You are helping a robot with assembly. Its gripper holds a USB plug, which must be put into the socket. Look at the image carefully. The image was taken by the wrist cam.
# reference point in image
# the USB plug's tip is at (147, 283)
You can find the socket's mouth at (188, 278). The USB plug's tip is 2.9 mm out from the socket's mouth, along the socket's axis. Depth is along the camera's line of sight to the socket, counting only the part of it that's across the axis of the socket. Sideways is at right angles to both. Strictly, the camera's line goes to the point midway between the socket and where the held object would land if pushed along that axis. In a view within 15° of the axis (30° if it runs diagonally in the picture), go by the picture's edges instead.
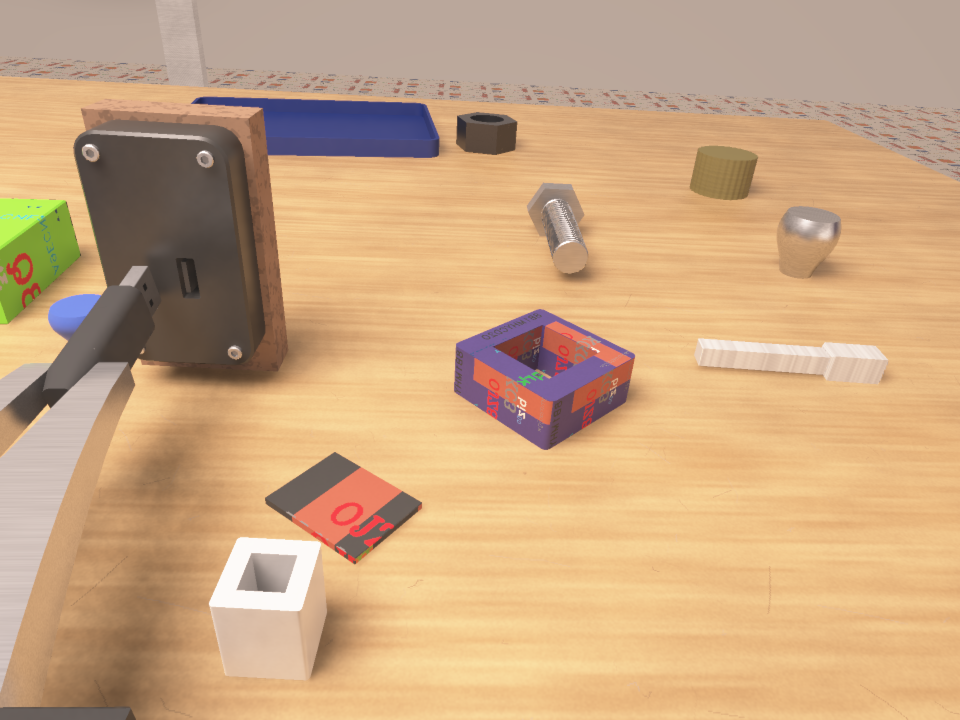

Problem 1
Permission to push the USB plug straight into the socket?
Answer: Not yet. Tilt the USB plug's back end 7 degrees left and 6 degrees to the near side, pivoting on its leading end. Roll it 4 degrees clockwise, as seen from its back end. Shift the USB plug 6.9 mm right and 7.9 mm to the near side. Then slide it straight in.
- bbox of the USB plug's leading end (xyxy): [132, 265, 162, 301]
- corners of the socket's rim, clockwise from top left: (175, 257), (193, 258), (200, 299), (182, 298)
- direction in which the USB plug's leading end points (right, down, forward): [-0.01, -0.65, 0.76]
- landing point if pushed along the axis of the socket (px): (151, 279)
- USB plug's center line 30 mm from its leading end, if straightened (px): (95, 335)
